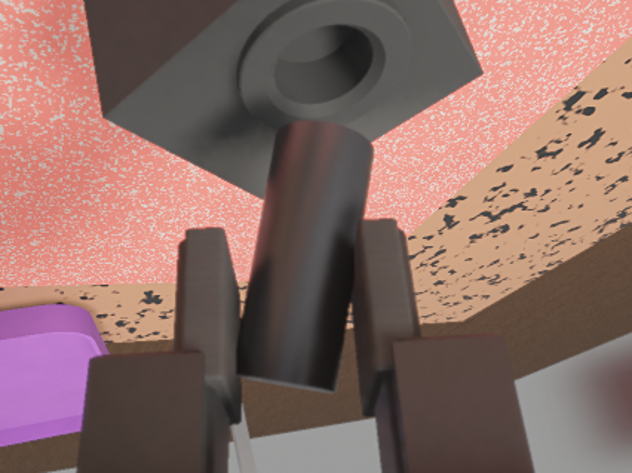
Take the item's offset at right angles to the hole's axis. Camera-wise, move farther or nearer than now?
Nearer
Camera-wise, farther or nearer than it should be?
Farther
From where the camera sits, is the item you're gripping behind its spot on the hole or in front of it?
Behind
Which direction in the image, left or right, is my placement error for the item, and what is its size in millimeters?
Left, 4.3 mm
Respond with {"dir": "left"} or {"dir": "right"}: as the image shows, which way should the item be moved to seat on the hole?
{"dir": "right"}
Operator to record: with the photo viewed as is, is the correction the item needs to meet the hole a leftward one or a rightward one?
Rightward
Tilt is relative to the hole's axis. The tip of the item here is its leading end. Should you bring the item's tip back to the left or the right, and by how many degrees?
The left, 25°
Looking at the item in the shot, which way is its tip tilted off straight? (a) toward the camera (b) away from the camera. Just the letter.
a
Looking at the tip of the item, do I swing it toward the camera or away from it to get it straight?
Away
